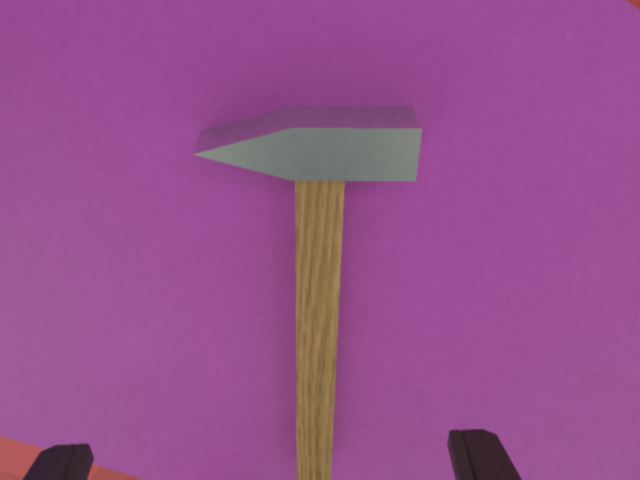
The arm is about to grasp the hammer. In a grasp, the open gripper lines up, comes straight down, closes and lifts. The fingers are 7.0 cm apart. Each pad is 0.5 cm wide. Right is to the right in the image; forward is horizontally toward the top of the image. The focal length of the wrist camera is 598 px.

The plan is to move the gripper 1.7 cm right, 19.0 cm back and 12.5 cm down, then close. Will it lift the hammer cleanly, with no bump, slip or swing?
No
